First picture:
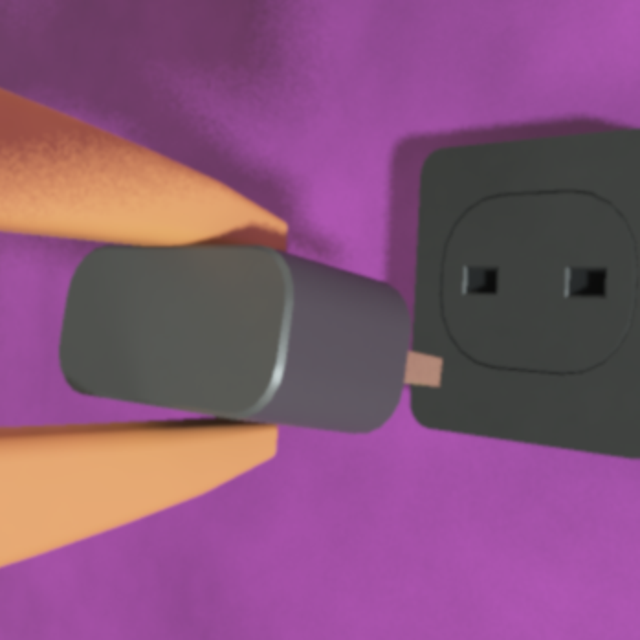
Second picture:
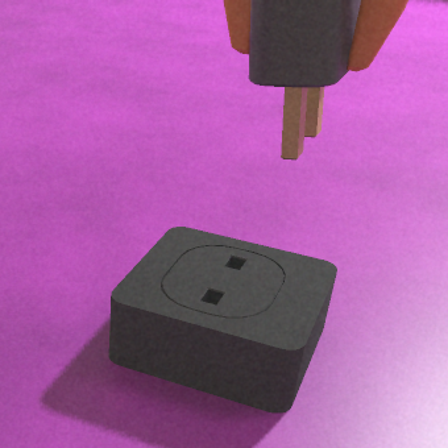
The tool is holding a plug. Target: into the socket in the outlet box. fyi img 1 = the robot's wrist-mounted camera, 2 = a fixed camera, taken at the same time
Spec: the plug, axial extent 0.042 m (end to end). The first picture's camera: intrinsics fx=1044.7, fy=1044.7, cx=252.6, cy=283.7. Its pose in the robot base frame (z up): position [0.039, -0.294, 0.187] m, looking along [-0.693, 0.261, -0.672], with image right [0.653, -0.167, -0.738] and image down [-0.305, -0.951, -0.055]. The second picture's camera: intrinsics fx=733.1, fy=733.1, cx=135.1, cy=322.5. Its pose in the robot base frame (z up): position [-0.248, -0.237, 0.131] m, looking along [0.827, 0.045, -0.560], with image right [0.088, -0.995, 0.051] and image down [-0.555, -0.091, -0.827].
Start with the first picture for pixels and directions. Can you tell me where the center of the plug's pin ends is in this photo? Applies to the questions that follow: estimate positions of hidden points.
(365, 365)
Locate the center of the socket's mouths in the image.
(530, 281)
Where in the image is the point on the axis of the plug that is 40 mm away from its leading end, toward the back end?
(172, 326)
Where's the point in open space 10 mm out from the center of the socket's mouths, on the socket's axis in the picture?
(498, 278)
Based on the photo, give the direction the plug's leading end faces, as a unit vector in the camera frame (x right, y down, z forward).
[0.69, 0.18, 0.71]
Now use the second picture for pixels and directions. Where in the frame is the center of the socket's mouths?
(224, 278)
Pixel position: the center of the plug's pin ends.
(302, 145)
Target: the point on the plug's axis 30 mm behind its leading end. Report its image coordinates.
(310, 18)
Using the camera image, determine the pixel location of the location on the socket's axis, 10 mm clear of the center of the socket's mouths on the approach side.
(228, 248)
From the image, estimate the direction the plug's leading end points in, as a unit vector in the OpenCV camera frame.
[0.04, 0.88, 0.47]
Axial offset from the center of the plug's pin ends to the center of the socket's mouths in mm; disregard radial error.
44 mm
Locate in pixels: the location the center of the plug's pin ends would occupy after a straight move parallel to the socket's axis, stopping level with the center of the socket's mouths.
(274, 292)
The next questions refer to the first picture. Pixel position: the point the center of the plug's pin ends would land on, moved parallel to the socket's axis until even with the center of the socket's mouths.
(526, 366)
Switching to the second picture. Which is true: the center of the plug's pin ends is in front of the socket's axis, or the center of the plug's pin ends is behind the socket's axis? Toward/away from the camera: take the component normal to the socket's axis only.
in front
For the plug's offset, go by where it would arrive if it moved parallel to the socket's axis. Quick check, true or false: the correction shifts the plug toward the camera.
False
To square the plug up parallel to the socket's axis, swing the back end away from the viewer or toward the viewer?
toward
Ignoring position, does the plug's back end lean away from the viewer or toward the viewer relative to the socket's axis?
away
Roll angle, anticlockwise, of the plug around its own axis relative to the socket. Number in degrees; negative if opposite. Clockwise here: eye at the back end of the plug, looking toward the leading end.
0
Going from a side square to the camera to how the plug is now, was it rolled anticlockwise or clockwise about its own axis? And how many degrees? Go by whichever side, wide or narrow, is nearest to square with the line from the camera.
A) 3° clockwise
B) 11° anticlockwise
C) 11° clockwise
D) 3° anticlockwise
C
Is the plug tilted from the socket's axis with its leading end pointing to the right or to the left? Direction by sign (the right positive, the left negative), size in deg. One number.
6
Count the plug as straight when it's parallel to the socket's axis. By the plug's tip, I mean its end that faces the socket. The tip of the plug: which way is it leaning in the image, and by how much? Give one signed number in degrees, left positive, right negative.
-6°
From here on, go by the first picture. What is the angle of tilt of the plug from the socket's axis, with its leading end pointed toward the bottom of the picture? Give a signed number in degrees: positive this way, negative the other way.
7
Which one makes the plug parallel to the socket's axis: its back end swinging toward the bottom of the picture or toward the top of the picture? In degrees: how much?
down, 7°
